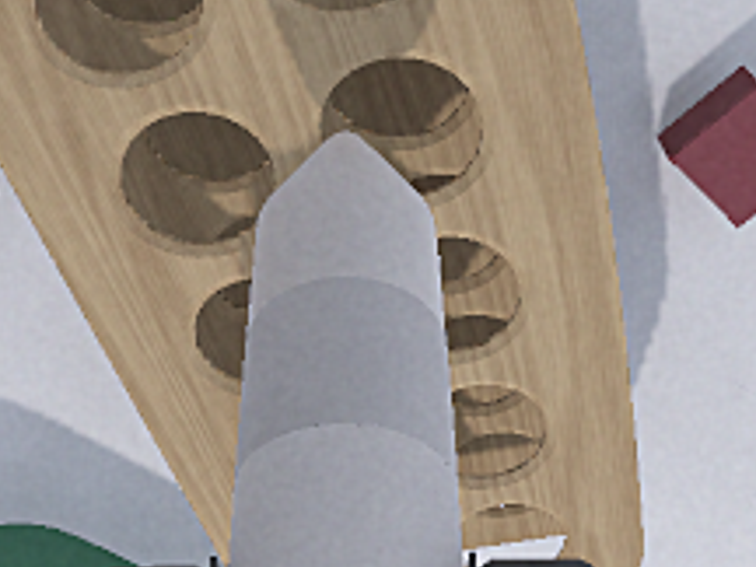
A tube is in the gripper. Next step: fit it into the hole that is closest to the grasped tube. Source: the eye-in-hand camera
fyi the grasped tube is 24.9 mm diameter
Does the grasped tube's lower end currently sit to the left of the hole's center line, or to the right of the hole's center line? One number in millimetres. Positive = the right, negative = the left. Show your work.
Tip at (345, 147), hole at (401, 133)
Gap along the axis ≈ 2.5 mm
Pushed straight in, it lands at (345, 140)
Its miss has a component of 56.0 px to the left
Scale that way ≈ 6.47 px/mm
Offset = 56.0 / 6.47 = 8.7 mm
Answer: -8.7
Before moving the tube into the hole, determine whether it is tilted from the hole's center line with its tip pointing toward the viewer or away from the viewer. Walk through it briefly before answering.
If it were straight, the tube would be seen about 27° from end-on
It's seen about 34° from end-on
Its back end leans 34 - 27 = 7° away from the viewer, so its tip points toward the viewer
Answer: Toward
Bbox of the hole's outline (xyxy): [319, 60, 483, 201]
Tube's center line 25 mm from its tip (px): (345, 248)
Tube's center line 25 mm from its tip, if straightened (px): (343, 230)
